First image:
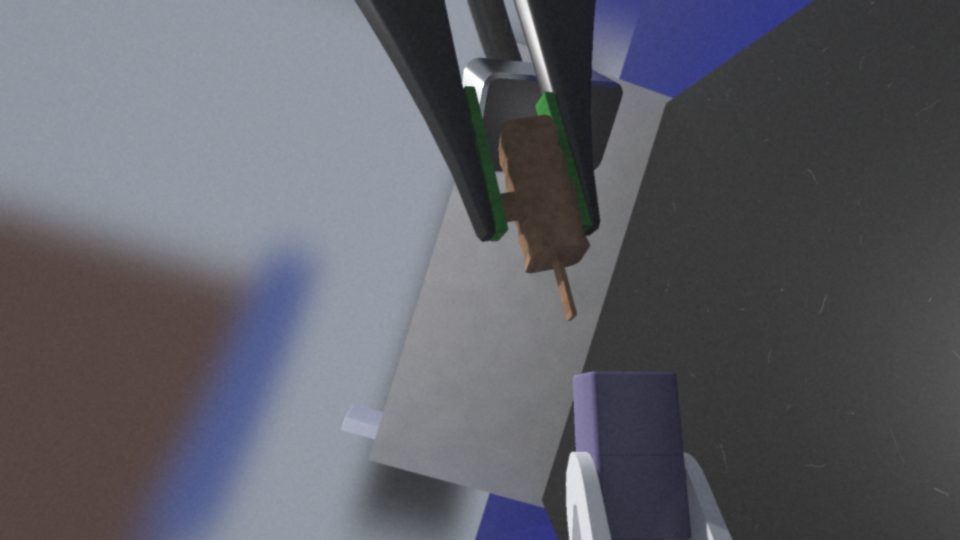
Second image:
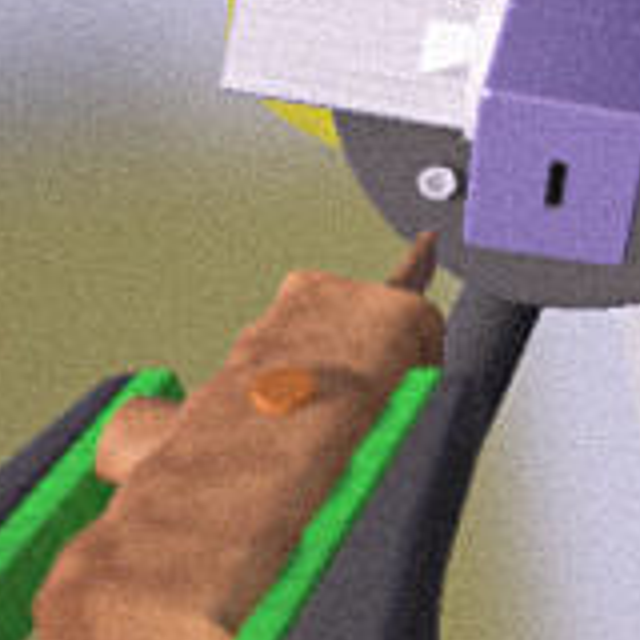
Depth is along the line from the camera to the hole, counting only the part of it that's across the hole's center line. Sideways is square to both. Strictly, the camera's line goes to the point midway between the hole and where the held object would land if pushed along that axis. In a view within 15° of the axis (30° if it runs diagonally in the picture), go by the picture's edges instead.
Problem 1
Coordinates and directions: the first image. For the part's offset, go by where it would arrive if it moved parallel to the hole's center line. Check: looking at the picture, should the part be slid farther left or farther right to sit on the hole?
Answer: Farther right
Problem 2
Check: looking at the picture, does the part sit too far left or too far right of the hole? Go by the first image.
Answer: Too far left
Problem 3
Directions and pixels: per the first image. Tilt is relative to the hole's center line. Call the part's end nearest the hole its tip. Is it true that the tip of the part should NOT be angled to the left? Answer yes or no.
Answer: no
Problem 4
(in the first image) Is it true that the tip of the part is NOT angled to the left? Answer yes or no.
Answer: yes
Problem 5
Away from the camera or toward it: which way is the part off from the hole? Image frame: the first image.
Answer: toward
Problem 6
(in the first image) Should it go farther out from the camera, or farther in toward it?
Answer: Farther out from the camera, 2.4 mm.
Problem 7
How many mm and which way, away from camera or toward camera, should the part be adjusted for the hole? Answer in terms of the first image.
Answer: 2.4 mm away from the camera.
